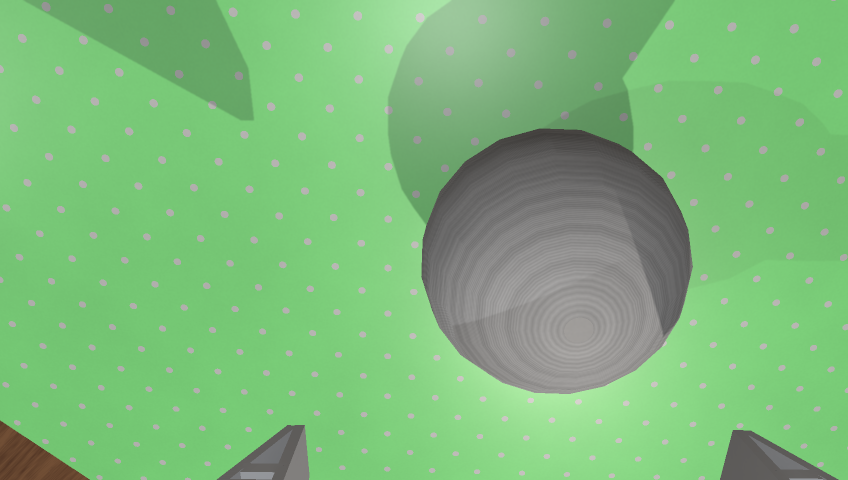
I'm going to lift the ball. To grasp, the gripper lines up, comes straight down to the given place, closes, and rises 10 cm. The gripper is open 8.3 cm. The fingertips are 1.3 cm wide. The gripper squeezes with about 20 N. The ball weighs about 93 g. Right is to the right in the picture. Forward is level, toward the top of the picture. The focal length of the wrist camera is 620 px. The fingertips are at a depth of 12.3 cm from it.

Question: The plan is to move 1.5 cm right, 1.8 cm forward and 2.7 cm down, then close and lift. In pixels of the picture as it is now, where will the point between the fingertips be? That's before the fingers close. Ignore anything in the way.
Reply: [571, 306]

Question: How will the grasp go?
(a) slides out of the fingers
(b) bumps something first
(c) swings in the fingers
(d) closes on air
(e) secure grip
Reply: a

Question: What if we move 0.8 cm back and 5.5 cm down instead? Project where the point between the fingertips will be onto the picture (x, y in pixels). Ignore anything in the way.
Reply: [490, 337]

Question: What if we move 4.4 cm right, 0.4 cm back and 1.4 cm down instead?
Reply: [705, 423]
